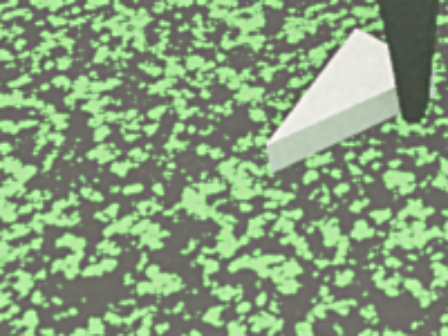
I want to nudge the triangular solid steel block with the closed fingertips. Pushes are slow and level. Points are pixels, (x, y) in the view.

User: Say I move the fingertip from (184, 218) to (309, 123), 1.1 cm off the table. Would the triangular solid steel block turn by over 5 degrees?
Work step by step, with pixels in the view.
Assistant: In the view, it goes mostly right.
The center of mass is at (355, 92).
The push's line passes through the center of mass.
Pushing right, through the center of mass, slides it with almost no turn.
Answer: No.
